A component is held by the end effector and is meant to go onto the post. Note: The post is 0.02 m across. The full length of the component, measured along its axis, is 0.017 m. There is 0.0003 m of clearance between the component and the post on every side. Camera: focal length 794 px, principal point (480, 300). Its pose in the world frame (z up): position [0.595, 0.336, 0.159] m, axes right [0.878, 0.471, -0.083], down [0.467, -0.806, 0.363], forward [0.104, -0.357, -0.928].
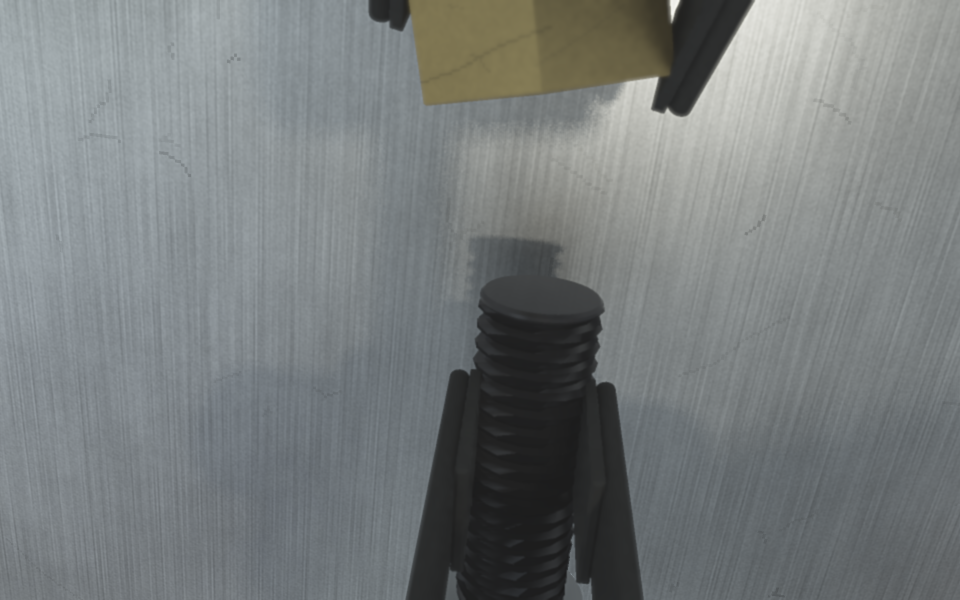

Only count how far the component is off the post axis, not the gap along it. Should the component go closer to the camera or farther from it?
Farther
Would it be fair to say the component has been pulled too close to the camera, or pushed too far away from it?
pulled
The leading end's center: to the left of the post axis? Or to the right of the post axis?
left
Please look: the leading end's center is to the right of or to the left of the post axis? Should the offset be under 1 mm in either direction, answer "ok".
left
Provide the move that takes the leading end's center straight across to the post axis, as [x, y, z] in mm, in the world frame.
[2.0, 0.8, -2.5]
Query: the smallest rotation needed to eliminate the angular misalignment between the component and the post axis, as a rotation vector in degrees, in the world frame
[2, 1, -12]
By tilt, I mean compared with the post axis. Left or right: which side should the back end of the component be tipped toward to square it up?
Right
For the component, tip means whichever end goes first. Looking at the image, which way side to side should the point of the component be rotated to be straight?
Left
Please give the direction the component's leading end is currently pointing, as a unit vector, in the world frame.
[0.58, -0.81, 0.07]
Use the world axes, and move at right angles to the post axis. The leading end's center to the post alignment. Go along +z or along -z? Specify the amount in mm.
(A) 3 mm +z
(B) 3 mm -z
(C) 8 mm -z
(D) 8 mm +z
B
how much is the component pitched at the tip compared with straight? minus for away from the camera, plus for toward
+2°
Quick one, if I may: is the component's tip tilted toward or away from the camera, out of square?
Toward
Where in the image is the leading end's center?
(549, 87)
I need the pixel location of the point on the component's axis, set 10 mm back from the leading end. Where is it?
(541, 11)
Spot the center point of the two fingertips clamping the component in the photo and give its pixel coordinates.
(543, 22)
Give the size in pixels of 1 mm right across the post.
6.5
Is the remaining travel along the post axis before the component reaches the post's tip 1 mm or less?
no
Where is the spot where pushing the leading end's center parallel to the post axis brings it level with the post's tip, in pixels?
(527, 297)
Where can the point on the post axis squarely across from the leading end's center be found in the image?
(564, 87)
